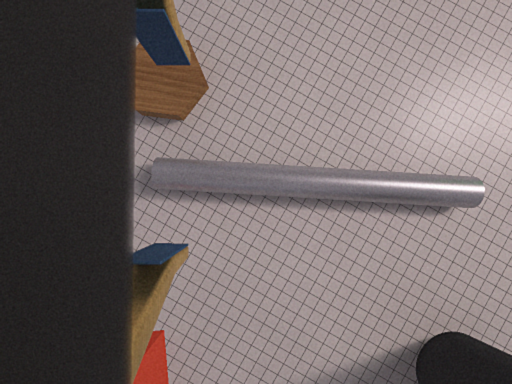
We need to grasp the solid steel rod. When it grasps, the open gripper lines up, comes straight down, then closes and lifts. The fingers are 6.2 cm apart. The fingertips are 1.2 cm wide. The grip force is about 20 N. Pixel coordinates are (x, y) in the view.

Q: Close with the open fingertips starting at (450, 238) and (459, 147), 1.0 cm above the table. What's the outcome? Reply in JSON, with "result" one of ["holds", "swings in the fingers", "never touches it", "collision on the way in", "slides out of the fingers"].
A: {"result": "swings in the fingers"}
